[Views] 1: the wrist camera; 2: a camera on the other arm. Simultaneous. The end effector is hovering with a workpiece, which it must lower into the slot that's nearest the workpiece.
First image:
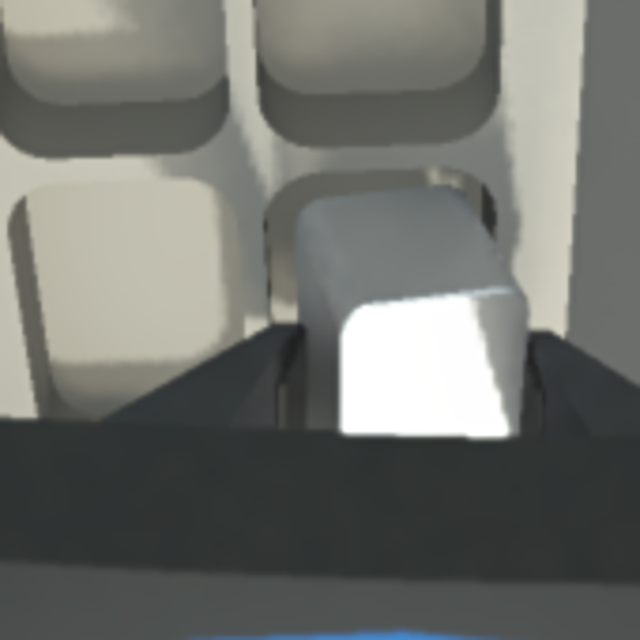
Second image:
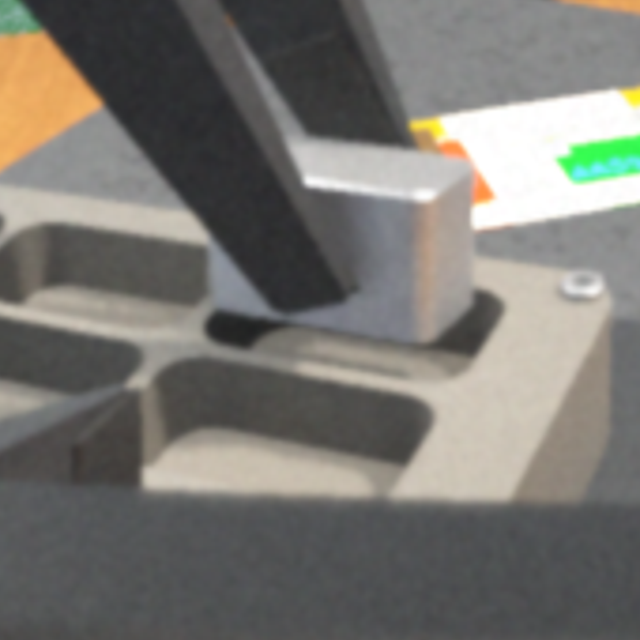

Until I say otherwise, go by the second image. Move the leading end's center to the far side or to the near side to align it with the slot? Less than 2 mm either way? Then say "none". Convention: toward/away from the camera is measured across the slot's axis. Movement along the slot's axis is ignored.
none
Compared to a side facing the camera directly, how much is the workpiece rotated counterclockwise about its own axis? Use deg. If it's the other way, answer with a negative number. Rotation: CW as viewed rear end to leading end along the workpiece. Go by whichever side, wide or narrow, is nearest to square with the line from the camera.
-26
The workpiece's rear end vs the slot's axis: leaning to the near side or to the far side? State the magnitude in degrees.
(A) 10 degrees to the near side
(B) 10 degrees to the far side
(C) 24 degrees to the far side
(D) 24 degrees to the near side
B
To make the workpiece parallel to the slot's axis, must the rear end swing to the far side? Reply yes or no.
no
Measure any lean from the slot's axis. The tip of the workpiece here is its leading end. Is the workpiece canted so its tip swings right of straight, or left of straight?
Left
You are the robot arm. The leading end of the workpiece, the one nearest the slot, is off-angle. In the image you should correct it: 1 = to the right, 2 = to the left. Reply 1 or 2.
1
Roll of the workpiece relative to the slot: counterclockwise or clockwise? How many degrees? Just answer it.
1 degree clockwise
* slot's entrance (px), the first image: (381, 329)
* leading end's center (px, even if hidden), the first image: (380, 326)
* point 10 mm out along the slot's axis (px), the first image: (387, 378)
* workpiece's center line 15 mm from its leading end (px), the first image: (413, 400)
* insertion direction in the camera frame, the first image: [-0.08, -0.52, 0.85]
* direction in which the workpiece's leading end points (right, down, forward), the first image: [-0.26, -0.50, 0.83]
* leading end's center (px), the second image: (341, 304)
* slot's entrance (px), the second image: (353, 316)
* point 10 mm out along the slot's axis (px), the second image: (348, 261)
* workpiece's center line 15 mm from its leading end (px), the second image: (340, 212)
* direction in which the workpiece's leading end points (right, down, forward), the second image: [-0.02, 0.93, 0.38]
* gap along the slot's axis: 2.1 mm
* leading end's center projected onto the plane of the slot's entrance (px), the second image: (342, 315)
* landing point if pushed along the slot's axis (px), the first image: (379, 317)
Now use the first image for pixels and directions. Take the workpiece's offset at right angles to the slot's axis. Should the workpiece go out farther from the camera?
Yes
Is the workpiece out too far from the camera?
No
